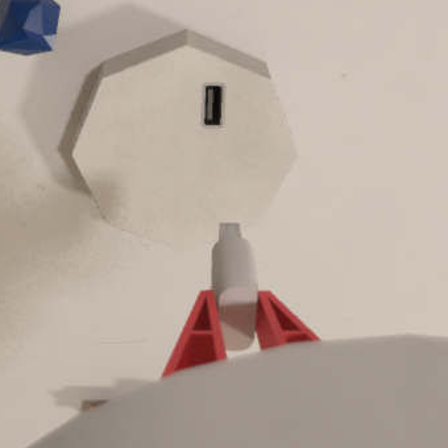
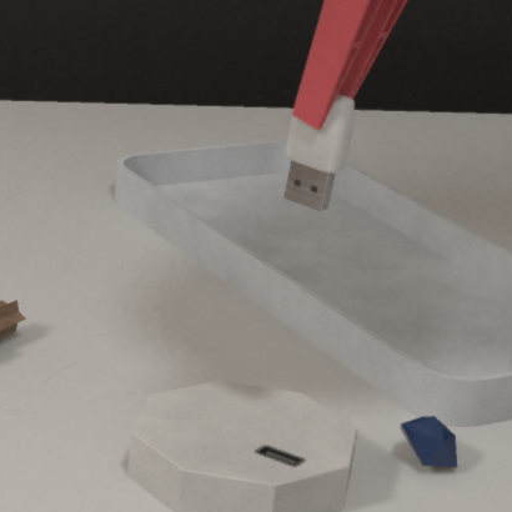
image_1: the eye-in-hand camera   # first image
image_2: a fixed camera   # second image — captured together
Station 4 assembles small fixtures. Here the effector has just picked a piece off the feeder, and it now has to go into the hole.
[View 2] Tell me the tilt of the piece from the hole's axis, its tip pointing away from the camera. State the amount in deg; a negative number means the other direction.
2
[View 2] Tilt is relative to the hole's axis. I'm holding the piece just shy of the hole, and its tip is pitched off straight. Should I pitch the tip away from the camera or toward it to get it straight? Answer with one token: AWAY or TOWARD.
TOWARD
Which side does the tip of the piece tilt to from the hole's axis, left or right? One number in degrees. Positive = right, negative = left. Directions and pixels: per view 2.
-4
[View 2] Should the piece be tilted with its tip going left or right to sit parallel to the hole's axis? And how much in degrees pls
4° right
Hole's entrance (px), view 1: (213, 105)
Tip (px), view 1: (228, 246)
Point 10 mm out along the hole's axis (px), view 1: (214, 118)
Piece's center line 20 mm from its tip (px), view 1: (233, 290)
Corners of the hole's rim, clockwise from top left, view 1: (205, 85), (222, 85), (220, 125), (204, 124)
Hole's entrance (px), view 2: (279, 455)
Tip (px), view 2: (305, 203)
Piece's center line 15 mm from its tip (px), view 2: (316, 152)
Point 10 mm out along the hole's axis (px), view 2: (283, 425)
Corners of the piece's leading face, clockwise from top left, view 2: (283, 198), (291, 194), (328, 208), (320, 212)
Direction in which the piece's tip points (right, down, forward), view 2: [-0.13, 0.88, 0.45]
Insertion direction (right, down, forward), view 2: [-0.06, 0.91, 0.42]
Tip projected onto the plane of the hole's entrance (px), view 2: (274, 454)
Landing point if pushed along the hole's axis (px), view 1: (213, 110)
